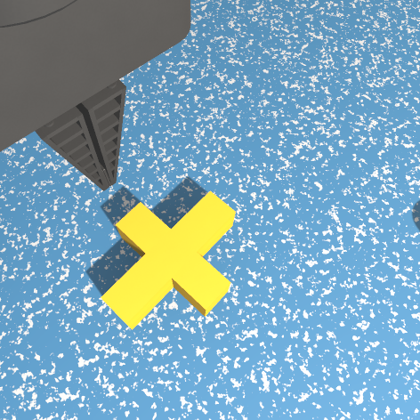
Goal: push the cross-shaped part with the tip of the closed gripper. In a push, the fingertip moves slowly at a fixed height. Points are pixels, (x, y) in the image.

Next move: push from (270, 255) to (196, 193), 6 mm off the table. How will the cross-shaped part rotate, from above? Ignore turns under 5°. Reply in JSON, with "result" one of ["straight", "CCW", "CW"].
{"result": "CCW"}
